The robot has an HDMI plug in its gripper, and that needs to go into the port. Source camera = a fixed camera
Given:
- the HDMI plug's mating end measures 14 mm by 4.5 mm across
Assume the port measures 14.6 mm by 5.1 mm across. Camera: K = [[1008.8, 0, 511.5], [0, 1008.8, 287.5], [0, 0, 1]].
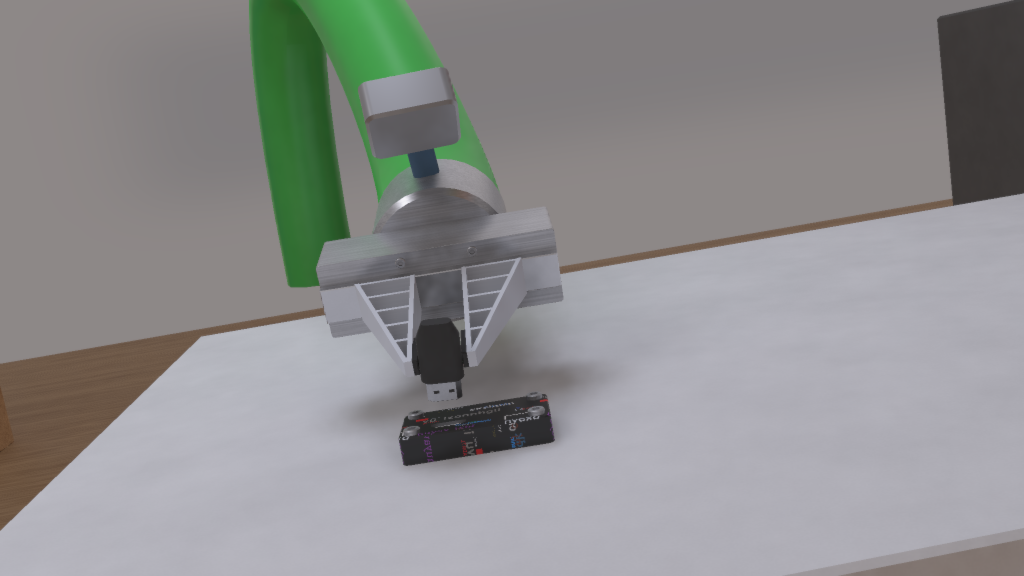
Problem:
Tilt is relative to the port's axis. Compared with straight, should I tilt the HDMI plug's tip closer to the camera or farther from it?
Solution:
Closer to the camera.

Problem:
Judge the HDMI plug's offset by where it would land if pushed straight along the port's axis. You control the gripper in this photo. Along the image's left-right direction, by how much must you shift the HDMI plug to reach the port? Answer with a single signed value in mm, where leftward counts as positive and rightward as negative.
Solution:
+0.6 mm

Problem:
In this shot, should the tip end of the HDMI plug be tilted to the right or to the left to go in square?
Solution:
It should be tilted to the right.

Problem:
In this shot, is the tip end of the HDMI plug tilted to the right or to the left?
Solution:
It's tilted to the left.
